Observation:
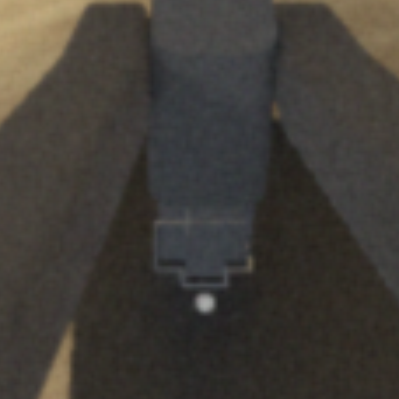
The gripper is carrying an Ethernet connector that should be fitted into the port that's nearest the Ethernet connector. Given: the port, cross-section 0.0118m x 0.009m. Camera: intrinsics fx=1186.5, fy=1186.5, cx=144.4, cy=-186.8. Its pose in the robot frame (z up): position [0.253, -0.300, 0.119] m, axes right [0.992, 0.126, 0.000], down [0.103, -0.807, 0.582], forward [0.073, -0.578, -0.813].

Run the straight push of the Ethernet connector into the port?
Yes. It's lined up and straight, so slide it straight in.
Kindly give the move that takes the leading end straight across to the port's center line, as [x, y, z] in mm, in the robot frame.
[0.0, 0.0, 0.0]
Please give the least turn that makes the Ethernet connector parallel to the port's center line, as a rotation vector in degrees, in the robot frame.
[0, 0, 0]
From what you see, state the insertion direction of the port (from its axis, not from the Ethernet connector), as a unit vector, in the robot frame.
[0.13, -0.99, 0.00]
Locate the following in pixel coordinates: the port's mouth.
(202, 245)
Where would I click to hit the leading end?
(202, 239)
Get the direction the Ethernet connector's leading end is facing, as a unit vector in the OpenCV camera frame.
[0.00, 0.81, 0.59]
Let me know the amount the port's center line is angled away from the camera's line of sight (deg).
34°
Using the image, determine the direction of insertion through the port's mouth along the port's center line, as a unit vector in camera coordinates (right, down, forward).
[0.00, 0.81, 0.58]
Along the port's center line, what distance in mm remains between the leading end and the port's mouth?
1.3 mm
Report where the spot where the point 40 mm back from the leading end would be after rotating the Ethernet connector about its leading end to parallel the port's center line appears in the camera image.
(213, 22)
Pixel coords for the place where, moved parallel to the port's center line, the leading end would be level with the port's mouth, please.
(202, 245)
